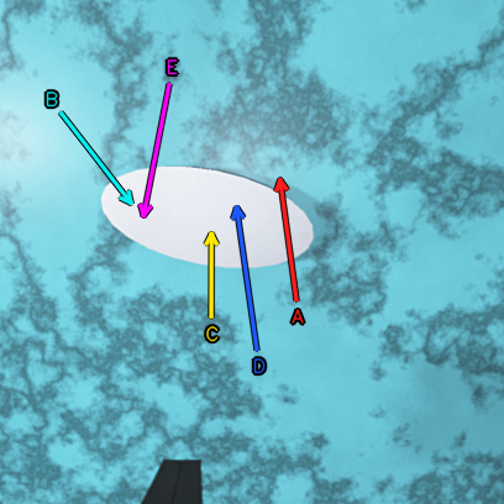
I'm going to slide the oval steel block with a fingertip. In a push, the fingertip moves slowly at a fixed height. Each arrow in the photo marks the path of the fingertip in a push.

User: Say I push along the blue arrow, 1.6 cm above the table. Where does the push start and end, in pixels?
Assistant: From (256, 349) to (236, 207)

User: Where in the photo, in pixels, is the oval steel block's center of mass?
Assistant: (209, 215)

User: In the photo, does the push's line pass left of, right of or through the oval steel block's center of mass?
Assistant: Right of it

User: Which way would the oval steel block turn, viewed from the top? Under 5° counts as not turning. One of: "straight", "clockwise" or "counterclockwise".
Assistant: counterclockwise
